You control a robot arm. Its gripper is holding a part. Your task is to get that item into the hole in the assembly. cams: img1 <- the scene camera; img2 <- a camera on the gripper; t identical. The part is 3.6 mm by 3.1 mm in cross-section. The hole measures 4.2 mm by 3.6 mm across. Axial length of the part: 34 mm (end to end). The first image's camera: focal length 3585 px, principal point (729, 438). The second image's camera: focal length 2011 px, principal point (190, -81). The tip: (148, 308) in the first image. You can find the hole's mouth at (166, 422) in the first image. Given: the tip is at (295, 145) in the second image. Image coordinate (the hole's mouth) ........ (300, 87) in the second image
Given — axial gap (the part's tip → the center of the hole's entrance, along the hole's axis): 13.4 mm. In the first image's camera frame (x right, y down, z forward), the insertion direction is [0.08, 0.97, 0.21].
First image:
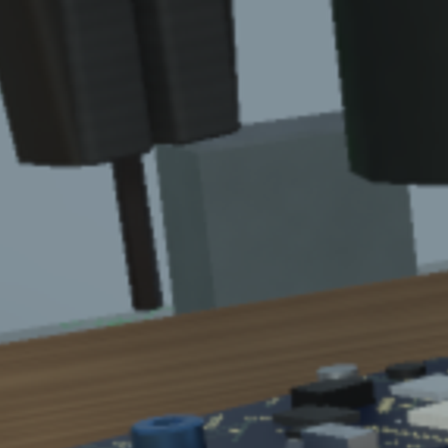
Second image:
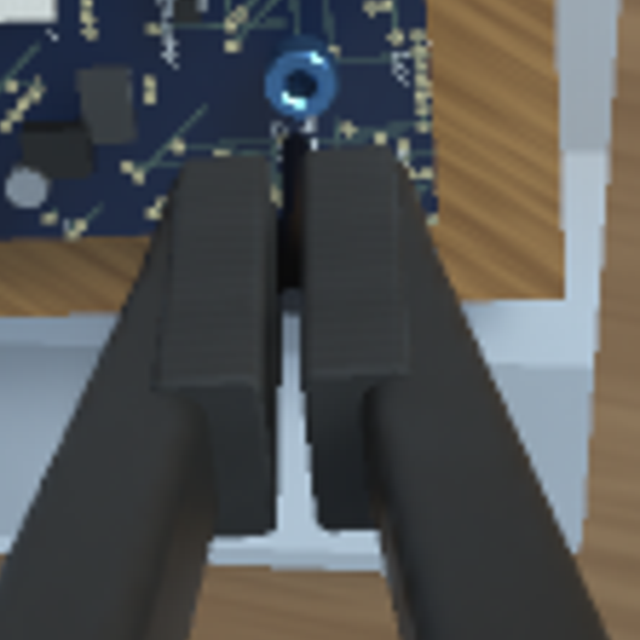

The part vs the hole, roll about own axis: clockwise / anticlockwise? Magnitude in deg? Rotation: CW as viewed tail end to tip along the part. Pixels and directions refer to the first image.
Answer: Unclear from this view: somewhere between 22.0° clockwise and 24.0° anticlockwise. I'd look again from closer, or from another side.
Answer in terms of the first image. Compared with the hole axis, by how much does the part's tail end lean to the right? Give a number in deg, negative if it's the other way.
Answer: -1.5
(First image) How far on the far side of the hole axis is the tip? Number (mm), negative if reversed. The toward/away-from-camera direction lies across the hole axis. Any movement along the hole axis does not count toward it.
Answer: 0.6
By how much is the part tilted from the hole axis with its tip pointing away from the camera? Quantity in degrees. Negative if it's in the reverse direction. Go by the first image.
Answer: 1.7
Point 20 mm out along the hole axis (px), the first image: (145, 252)
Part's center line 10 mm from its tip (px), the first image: (136, 224)
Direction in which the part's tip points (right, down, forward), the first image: [0.10, 0.96, 0.25]
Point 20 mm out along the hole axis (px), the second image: (292, 167)
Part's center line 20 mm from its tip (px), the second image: (294, 233)
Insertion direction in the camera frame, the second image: [0.09, -0.35, 0.93]
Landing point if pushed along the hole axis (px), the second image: (300, 93)
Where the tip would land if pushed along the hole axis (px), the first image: (162, 421)
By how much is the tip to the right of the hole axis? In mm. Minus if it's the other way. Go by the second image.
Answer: 0.1
